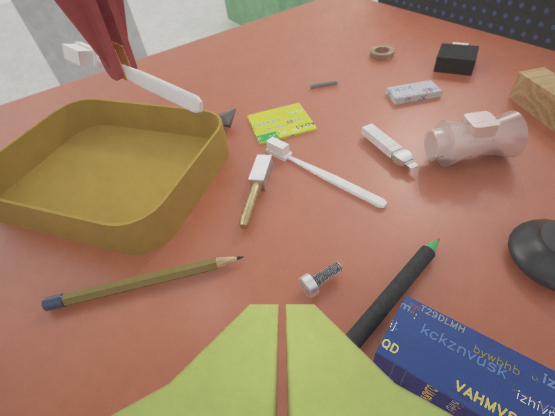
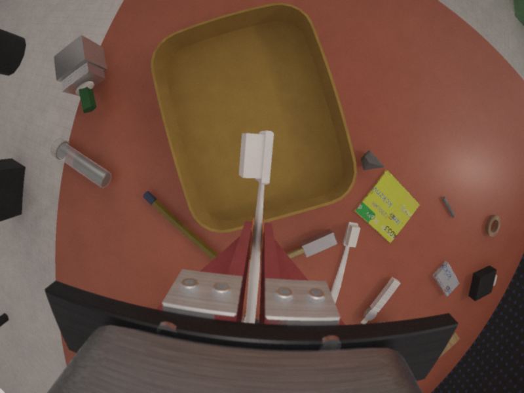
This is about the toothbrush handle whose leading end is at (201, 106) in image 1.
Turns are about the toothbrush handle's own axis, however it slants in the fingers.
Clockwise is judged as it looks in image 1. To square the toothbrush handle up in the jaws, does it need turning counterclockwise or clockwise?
Counterclockwise
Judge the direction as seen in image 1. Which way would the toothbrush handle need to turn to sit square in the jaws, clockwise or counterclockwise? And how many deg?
Counterclockwise, 19 degrees
